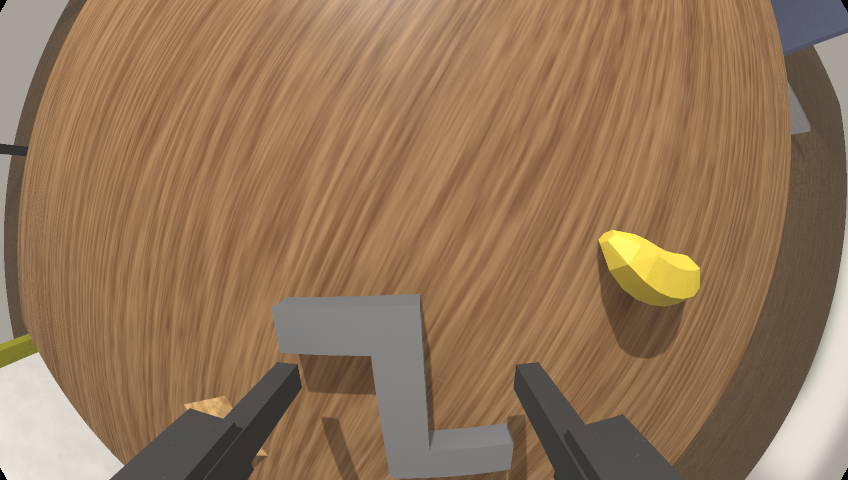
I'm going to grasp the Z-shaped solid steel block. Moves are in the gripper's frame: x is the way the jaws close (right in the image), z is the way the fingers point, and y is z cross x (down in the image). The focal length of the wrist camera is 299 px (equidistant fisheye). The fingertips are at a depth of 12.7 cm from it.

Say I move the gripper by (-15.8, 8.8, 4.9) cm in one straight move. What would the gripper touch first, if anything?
The Z-shaped solid steel block
